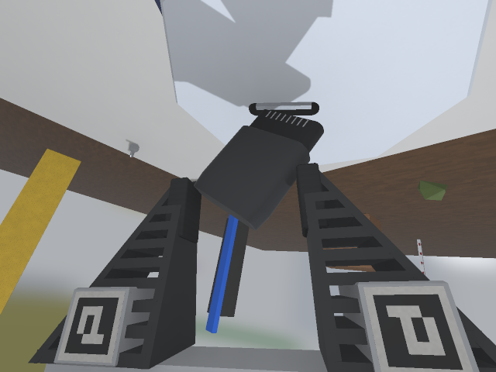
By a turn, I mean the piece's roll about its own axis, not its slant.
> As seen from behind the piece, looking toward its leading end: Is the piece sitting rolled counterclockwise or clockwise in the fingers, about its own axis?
counterclockwise

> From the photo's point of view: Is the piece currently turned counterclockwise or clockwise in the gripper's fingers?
counterclockwise
